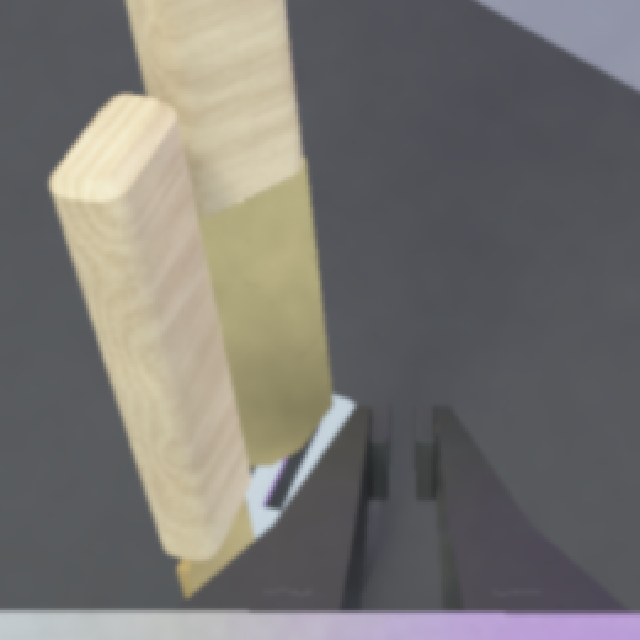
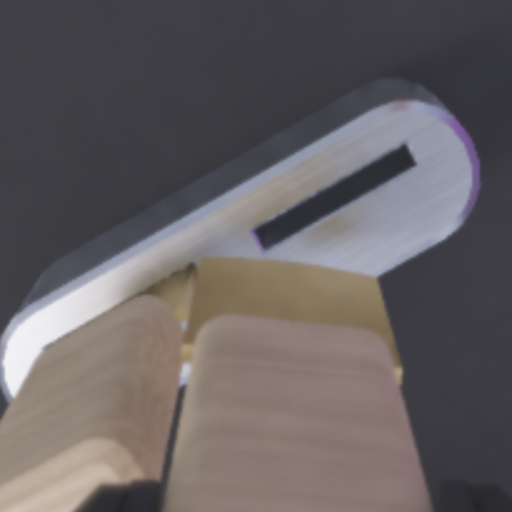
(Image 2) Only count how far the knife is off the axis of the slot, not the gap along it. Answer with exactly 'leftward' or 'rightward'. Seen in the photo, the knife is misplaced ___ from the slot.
leftward
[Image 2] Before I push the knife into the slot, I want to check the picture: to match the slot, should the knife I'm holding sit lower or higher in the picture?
higher
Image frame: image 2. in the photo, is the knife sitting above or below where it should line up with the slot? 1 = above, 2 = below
2
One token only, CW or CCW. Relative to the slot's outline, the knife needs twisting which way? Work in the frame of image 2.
CCW
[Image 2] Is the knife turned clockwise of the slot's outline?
Yes.
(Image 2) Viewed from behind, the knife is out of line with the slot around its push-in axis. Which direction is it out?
Clockwise
